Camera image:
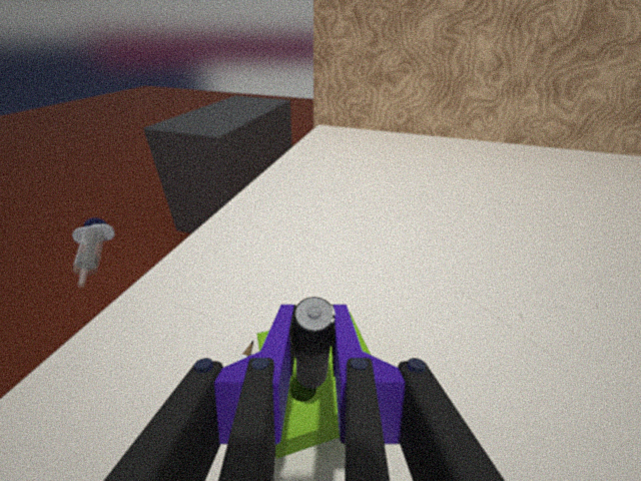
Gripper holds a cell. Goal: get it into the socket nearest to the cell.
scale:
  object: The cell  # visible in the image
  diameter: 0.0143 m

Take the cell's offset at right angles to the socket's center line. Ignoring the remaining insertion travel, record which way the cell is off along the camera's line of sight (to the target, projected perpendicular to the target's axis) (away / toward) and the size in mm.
Toward, 9 mm

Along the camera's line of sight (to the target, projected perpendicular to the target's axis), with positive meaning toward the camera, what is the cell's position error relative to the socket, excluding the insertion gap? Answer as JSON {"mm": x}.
{"mm": 9}

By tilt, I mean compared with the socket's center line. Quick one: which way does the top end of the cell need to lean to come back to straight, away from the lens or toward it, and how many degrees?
Away from the lens, 8°

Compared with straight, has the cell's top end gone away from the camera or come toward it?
Toward

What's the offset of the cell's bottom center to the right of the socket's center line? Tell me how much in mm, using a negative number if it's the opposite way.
+5

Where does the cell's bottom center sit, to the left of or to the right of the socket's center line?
right

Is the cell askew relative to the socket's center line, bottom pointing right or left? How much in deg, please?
left, 1°
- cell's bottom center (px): [311, 372]
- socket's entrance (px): [303, 387]
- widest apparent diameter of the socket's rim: 28 px
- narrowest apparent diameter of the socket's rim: 27 px
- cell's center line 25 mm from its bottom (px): [312, 347]
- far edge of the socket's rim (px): [302, 374]
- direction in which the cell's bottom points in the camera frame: [-0.04, 0.72, 0.69]
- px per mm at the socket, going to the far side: 1.8
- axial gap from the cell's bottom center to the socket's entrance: 30 mm
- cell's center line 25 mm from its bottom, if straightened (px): [311, 339]
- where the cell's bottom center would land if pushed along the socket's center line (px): [311, 404]
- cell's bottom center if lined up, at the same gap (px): [301, 355]
